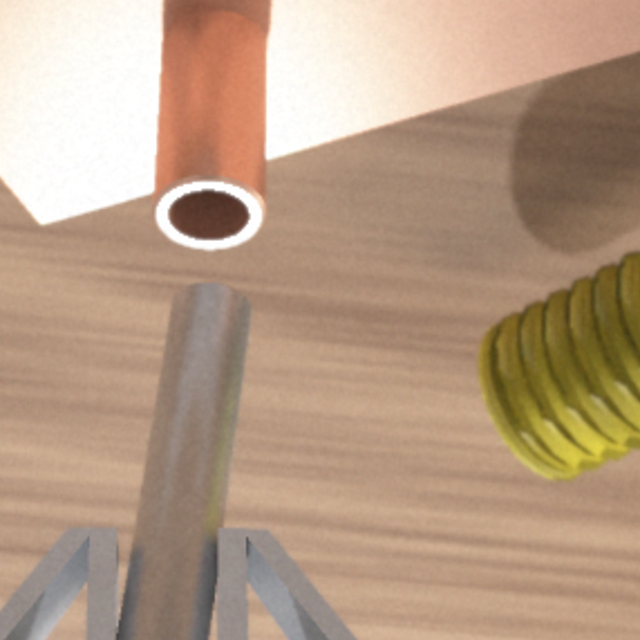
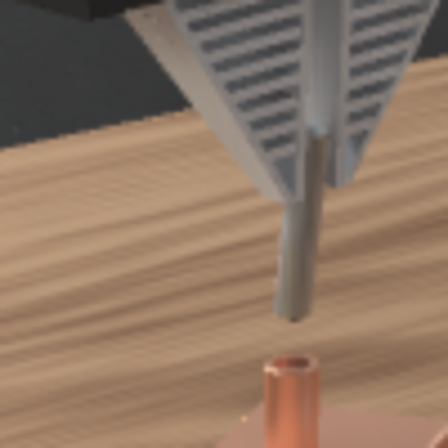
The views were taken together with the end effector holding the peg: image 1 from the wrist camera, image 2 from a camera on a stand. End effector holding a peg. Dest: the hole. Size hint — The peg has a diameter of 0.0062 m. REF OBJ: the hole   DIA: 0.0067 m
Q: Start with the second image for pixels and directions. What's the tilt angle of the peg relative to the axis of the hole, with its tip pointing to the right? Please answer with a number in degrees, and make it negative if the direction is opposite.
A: -6

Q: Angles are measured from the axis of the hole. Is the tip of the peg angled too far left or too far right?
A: Too far left

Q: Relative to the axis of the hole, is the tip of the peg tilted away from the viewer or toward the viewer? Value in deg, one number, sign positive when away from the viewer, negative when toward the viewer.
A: -2

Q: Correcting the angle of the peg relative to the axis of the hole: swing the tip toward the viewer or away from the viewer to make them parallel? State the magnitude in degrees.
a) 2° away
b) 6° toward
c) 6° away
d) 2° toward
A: a

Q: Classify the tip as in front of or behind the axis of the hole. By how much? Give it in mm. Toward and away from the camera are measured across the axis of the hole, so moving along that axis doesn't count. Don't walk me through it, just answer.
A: 0.7 mm in front

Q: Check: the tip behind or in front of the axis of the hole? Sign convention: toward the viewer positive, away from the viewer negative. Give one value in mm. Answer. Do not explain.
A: 0.7

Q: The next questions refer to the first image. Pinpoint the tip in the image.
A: (213, 298)

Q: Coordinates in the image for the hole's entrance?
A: (208, 215)

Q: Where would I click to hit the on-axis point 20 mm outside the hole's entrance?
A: (201, 429)

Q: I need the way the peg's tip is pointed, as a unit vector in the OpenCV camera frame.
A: [0.14, -0.82, 0.56]

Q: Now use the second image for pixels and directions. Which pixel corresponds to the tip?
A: (291, 317)

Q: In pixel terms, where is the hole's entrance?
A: (291, 363)

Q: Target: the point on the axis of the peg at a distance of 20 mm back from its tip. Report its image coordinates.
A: (303, 203)

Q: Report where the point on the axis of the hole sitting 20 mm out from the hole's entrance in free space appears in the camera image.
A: (292, 251)

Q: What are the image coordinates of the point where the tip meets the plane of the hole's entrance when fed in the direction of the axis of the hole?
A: (291, 364)

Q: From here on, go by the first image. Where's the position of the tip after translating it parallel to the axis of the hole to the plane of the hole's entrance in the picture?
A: (216, 212)
